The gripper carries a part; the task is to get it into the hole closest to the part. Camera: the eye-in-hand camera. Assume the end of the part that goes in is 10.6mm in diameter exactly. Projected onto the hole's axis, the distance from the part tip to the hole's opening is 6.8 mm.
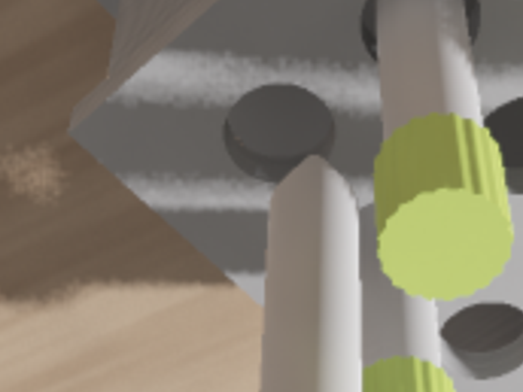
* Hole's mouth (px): (279, 134)
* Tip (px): (314, 164)
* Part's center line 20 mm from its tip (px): (312, 260)
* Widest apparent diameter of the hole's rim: 112 px
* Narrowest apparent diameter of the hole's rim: 100 px
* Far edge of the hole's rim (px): (279, 183)
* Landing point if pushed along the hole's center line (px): (313, 134)
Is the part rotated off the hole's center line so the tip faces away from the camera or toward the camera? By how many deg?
0.9° away
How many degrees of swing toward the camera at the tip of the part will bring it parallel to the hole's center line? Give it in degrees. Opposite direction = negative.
0.9
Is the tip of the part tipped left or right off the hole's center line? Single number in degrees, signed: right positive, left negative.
0.9
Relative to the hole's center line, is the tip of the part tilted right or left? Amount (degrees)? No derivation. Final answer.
0.9° right
